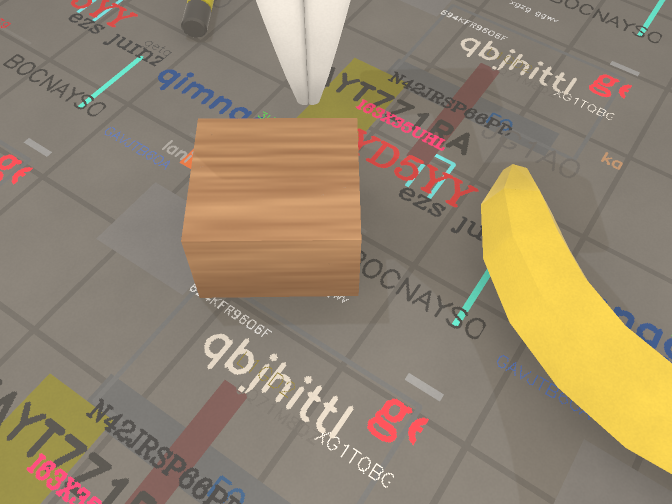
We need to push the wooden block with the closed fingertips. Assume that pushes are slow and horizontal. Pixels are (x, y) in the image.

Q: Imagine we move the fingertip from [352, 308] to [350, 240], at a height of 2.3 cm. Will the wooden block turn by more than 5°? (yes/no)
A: yes

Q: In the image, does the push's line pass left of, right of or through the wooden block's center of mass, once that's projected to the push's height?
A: Right of it

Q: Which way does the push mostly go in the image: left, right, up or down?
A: up
